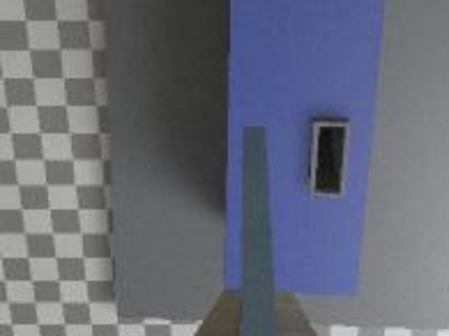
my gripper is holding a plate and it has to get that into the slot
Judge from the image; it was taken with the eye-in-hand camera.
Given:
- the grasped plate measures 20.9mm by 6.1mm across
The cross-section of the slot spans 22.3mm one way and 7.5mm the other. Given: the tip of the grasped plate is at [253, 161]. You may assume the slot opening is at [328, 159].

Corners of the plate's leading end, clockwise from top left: [242, 126], [265, 126], [263, 196], [241, 195]
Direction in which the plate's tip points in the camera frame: [-0.01, -0.34, 0.94]
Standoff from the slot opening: 28.8 mm
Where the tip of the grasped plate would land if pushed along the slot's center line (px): [255, 117]
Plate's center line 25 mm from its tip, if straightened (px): [250, 209]

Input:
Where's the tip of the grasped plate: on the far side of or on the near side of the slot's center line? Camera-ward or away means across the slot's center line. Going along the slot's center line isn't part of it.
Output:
Near side

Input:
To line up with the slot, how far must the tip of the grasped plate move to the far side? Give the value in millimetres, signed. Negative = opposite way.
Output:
15.7

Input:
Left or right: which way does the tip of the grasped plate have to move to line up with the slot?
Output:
Right

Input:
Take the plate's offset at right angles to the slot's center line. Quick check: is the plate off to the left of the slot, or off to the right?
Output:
It's off to the left.

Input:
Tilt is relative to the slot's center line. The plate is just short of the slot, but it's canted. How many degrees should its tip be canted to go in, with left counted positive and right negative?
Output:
-1.9°

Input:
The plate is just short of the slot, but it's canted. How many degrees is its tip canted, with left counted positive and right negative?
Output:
+1.9°

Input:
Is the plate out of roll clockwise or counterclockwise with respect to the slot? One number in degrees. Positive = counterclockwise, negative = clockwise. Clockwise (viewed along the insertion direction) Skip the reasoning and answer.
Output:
0.5

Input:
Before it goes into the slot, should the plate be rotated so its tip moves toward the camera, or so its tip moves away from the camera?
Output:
It should be rotated so its tip moves toward the camera.

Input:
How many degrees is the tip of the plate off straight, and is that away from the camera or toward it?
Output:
3.2°, away from the camera
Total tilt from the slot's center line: 3.7°
